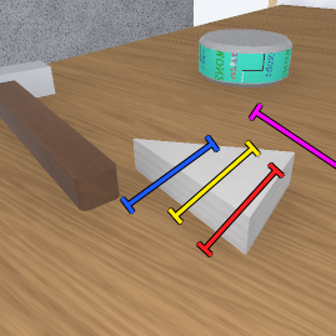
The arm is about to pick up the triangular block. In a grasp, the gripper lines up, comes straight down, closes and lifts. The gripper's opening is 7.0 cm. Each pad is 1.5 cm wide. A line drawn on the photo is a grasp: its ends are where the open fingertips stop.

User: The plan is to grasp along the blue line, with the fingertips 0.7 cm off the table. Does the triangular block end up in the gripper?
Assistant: Yes.
